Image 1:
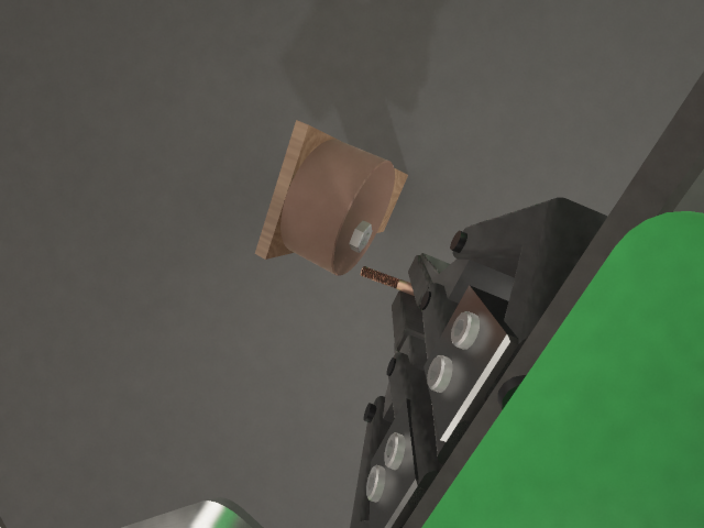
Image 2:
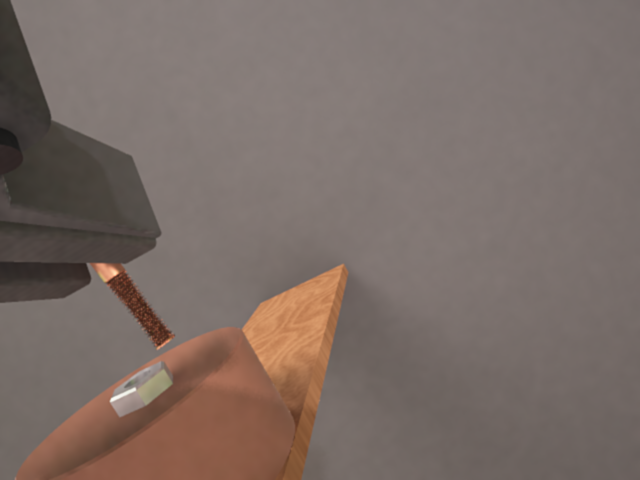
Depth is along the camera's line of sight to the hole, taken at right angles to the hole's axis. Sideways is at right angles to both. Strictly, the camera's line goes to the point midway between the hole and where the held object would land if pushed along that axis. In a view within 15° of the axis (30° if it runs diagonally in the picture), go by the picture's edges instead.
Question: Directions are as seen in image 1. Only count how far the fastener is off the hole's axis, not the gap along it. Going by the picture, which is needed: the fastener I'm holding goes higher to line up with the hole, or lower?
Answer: higher
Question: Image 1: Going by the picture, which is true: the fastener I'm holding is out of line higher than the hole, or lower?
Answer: lower
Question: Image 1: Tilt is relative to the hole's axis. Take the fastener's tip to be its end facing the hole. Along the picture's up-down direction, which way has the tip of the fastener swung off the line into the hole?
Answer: Downward
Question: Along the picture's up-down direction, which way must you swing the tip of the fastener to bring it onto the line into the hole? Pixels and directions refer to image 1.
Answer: Upward
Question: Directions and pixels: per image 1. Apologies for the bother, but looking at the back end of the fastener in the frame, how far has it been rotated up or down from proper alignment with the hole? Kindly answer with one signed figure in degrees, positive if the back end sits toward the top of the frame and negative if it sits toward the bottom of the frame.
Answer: +7°
